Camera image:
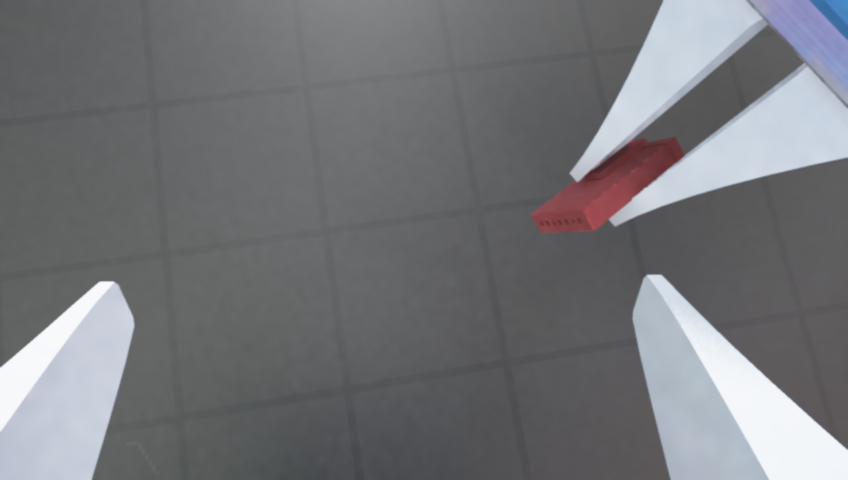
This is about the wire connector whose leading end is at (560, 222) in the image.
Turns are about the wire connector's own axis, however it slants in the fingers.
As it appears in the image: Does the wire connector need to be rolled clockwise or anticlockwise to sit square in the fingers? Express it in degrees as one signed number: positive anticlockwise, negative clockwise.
20

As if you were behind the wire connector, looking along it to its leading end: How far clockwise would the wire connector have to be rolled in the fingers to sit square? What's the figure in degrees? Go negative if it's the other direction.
20

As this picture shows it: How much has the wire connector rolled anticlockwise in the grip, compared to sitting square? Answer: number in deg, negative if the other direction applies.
-20
